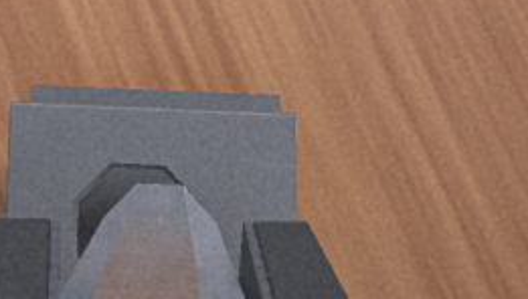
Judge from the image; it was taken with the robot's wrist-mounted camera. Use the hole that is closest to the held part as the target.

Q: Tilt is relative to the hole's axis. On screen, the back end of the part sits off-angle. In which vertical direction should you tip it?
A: Down
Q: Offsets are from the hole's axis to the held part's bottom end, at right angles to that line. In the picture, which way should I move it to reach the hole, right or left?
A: left
